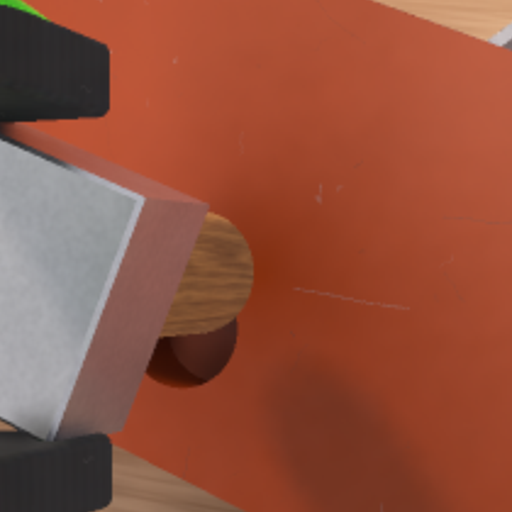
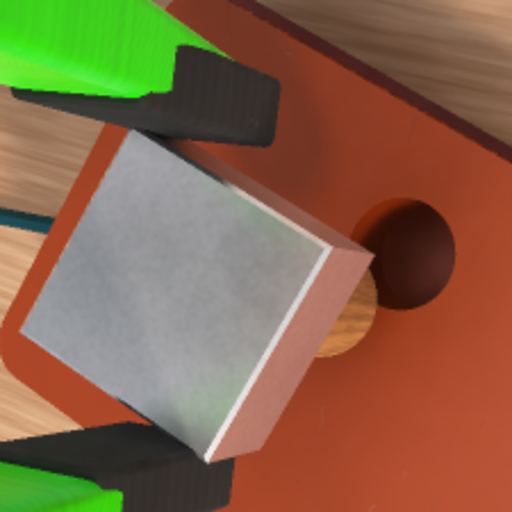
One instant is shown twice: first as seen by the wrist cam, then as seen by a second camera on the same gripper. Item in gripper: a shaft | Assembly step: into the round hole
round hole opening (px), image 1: [181, 329]
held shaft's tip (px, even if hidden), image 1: [202, 272]
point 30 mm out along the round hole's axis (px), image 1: [92, 334]
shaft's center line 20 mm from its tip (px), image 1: [136, 271]
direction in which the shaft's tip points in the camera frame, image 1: [0.41, -0.02, 0.91]
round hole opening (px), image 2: [400, 254]
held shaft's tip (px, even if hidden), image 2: [326, 299]
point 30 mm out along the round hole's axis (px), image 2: [329, 244]
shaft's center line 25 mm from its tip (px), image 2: [264, 296]
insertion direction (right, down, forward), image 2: [0.37, 0.00, 0.93]
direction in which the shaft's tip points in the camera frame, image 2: [0.32, 0.01, 0.95]
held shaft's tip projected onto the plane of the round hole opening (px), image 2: [350, 300]
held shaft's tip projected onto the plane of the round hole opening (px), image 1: [227, 273]

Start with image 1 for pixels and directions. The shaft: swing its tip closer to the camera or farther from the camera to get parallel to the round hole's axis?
farther

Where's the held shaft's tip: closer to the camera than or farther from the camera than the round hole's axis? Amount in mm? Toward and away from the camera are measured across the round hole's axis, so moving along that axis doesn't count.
6.7 mm closer

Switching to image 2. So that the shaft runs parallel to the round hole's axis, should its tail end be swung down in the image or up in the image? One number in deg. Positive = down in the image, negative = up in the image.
0.8

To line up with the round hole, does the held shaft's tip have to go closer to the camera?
yes

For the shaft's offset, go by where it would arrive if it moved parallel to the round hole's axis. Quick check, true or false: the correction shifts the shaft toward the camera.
True
